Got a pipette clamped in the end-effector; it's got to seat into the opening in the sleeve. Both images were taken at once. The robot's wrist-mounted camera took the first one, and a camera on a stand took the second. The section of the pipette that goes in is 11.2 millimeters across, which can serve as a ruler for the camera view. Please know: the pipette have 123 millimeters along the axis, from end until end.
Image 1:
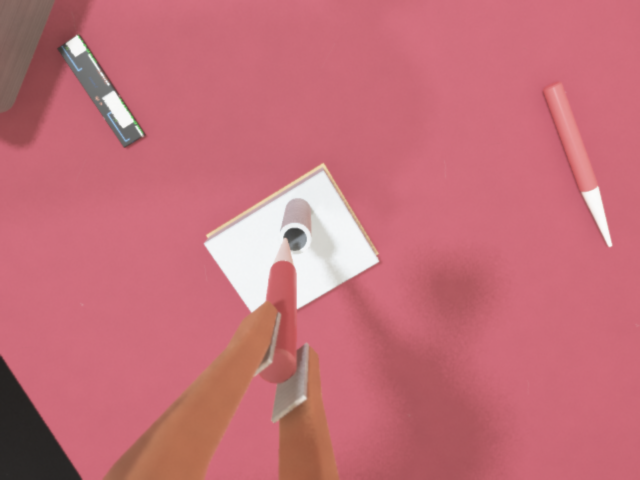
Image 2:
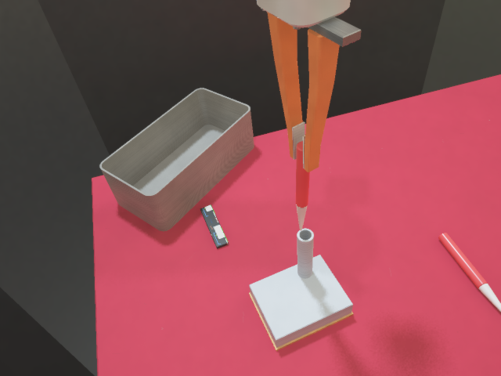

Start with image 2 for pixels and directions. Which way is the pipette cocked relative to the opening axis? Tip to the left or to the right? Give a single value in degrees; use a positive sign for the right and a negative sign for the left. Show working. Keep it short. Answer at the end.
Tip at (300, 229)
50 mm back along its center line: (301, 200)
If it were straight, that would be at (300, 198)
The difference has a component of 1.1 px to the right
At about 1.07 px/mm, that's 1.1 / 1.07 = 1.0 mm
Its rear end leans asin(1.0 / 50) = 1° that way, so its tip points to the left
So: -1

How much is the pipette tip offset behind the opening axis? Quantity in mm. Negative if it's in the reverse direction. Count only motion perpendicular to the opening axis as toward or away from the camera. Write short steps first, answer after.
Image 2: tip at (300, 229), opening at (305, 234)
Image 1: tip at (285, 240), opening at (294, 239)
Let g be the gap along the axis, d the offset away from image 2's camera, and s the offset to the right in image 2
s ≈ -4.7 mm
In image 2 it looks 5.0 mm out along the axis: 0.59 g + 0.81 d + 0.01 s = 5.0
In image 1 it looks 1.0 mm out along the axis: 0.25 g - 0.95 d - 0.16 s = 1.0
Solving: g = 6.5 mm, d = 1.5 mm
So: +1.5

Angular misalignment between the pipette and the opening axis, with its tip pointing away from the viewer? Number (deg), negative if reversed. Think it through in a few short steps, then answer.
If it were straight, the pipette would be seen about 37° from end-on
It's seen about 33° from end-on
Its rear end leans 37 - 33 = 4° toward the viewer, so its tip points away from the viewer
So: +4
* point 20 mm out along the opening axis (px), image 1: (293, 249)
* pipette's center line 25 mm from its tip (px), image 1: (284, 256)
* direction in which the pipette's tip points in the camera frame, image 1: [-0.04, -0.31, 0.95]
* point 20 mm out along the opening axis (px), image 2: (305, 223)
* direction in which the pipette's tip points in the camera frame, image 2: [0.08, 0.62, 0.78]
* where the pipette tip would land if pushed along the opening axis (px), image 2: (300, 233)
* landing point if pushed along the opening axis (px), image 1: (285, 236)
